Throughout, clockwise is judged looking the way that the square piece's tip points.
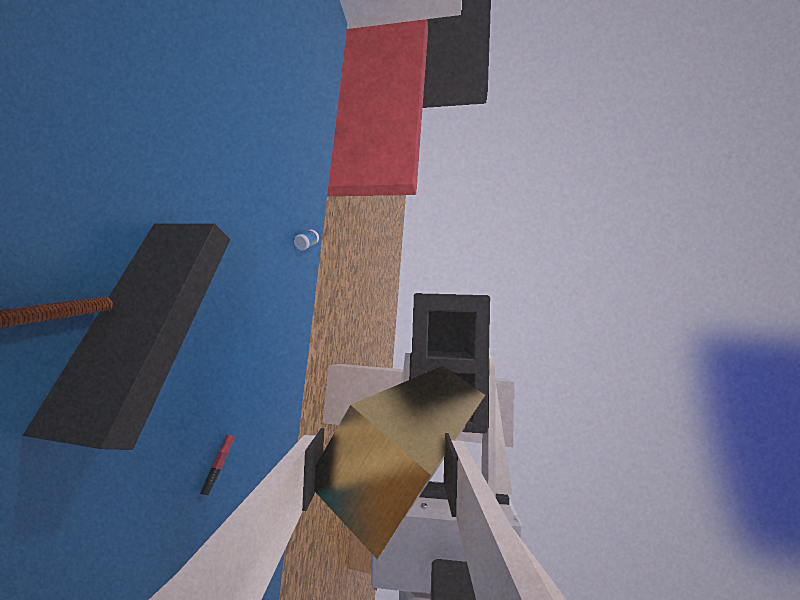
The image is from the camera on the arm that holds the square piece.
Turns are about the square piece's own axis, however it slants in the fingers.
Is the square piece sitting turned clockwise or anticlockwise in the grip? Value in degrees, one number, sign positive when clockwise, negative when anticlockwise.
+30
